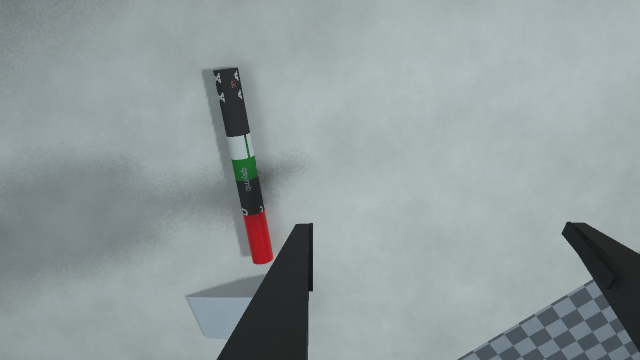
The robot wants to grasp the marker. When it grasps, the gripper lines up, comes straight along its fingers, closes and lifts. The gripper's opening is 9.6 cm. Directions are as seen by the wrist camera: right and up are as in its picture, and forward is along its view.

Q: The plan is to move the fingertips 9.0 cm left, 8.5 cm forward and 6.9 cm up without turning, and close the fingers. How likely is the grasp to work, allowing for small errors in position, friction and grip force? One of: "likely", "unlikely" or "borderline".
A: unlikely
